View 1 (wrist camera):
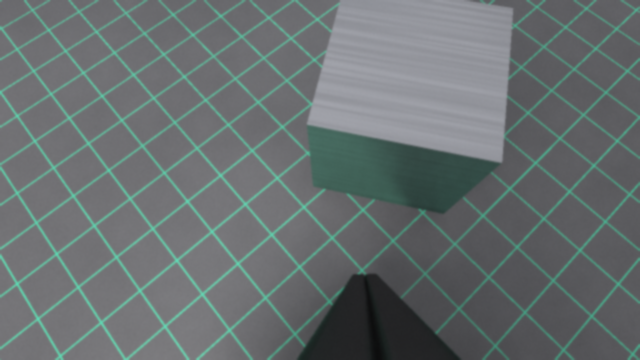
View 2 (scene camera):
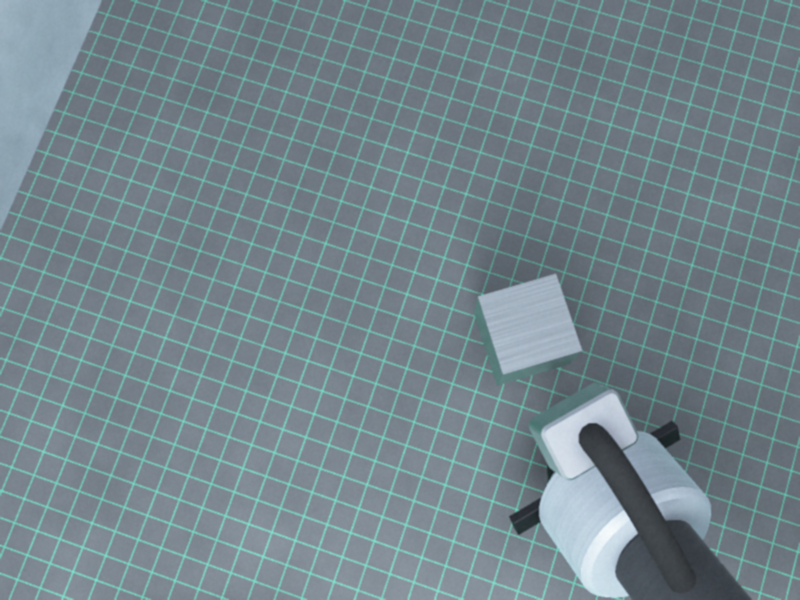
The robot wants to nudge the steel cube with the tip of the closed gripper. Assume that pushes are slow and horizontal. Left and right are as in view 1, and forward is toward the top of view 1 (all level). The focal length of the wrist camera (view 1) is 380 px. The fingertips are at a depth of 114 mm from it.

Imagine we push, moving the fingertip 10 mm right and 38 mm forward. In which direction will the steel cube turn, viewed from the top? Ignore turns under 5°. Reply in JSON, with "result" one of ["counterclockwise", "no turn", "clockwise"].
{"result": "no turn"}
